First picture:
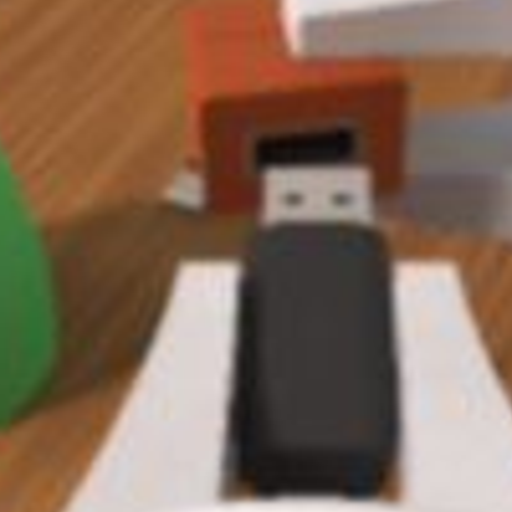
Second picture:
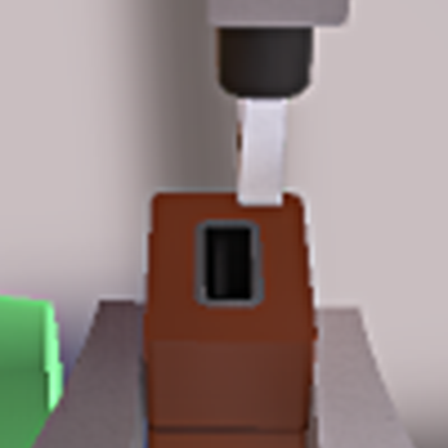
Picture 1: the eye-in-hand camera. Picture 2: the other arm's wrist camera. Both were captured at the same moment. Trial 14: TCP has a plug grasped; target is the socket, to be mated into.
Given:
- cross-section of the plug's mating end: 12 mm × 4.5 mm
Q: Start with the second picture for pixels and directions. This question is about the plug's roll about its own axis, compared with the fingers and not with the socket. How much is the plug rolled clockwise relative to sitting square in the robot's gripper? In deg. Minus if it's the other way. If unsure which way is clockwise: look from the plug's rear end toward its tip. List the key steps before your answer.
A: Across its tip, its midline runs from [236, 180] to [279, 180]
Square in the fingers, that would run from [236, 180] to [279, 180]
So it's rolled about 0°
Answer: 0
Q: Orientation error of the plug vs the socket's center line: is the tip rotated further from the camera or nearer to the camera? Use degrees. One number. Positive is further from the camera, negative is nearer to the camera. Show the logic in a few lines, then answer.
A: If it were straight, the plug would be seen about 54° from end-on
It's seen about 64° from end-on
Its rear end leans 64 - 54 = 10° further from the camera, so its tip points nearer to the camera
Answer: -10
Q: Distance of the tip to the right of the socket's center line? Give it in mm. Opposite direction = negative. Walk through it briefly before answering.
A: Tip at [258, 180], socket at [228, 261]
Gap along the axis ≈ 11.0 mm
Pushed straight in, it lands at [254, 259]
Its miss has a component of 25.8 px to the right
Scale that way ≈ 8.96 px/mm
Offset = 25.8 / 8.96 = 2.9 mm
Answer: 2.9
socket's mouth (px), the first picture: [304, 149]
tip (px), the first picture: [317, 184]
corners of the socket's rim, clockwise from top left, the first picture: [253, 137], [355, 126], [354, 161], [254, 172]
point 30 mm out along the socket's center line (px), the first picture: [351, 311]
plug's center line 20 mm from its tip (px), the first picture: [317, 300]
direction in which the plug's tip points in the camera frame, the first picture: [0.04, -0.65, 0.76]
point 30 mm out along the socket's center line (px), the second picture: [235, 19]
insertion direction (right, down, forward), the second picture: [0.01, 0.76, 0.65]
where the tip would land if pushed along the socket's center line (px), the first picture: [301, 130]
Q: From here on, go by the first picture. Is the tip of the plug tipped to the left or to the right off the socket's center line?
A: right
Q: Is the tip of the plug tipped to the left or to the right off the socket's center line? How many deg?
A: 10 degrees right
